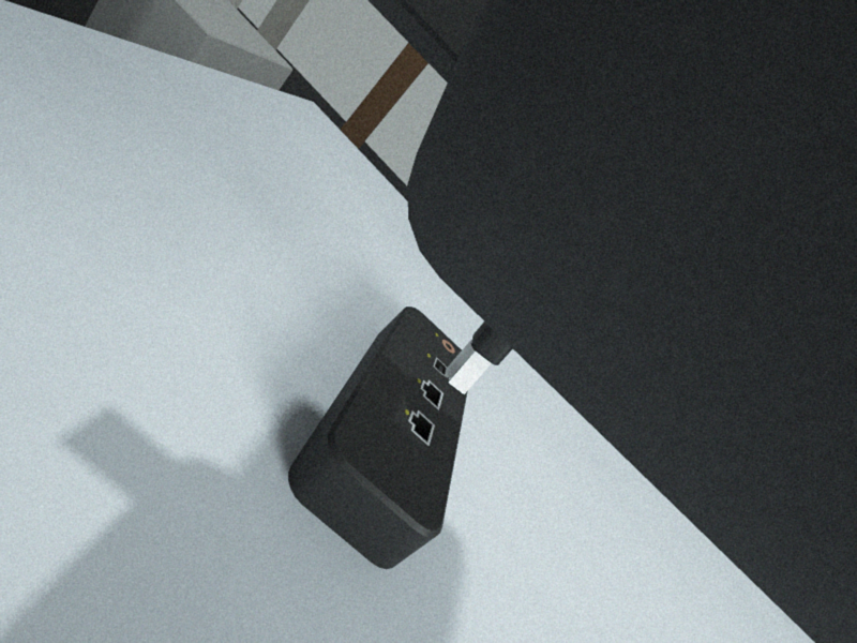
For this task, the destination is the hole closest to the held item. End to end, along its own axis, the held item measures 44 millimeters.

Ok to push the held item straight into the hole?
No. Tilt the held item's back end 7.7° toward the bottom of the picture, pivoting on its tip. Shift the held item 4 mm toward the bottom of the picture and 2 mm further from the camera. Then guide it straight in.
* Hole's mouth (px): (423, 427)
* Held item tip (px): (457, 381)
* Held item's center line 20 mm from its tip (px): (493, 339)
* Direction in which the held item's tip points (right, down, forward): [-0.59, 0.74, 0.32]
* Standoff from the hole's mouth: 23 mm
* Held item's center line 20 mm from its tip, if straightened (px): (499, 345)
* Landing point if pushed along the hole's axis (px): (413, 419)
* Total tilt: 7.8°
